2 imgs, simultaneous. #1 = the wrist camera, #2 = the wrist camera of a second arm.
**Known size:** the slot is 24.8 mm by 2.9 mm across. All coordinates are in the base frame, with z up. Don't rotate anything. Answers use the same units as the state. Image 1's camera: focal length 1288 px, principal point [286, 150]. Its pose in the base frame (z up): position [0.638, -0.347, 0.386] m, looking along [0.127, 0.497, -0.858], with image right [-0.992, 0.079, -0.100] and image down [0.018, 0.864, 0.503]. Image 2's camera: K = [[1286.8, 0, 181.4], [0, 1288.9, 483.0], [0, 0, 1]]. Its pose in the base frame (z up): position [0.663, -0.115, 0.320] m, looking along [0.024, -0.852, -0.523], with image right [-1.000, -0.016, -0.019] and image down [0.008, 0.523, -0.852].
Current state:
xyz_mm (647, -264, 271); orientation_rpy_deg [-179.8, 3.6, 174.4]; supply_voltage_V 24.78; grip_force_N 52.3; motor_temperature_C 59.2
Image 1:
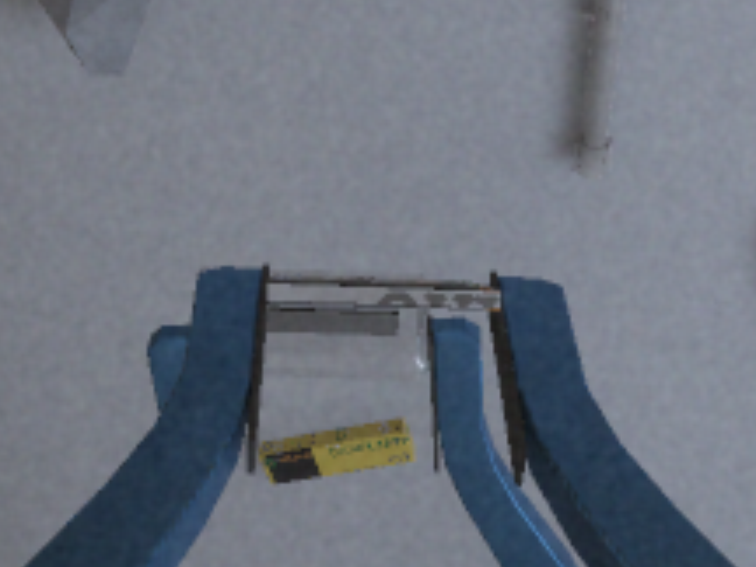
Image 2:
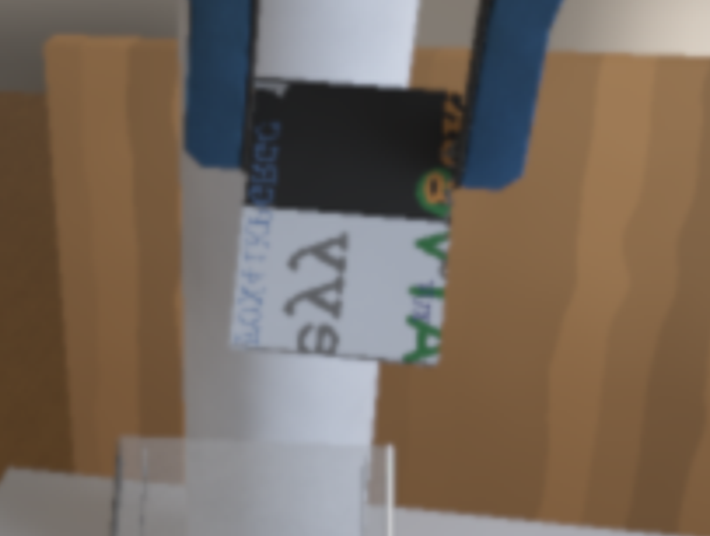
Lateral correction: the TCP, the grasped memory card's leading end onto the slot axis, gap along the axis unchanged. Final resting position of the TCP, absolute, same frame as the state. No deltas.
(656, -265, 270)
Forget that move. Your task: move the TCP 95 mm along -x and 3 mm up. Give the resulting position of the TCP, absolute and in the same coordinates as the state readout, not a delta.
(552, -264, 274)
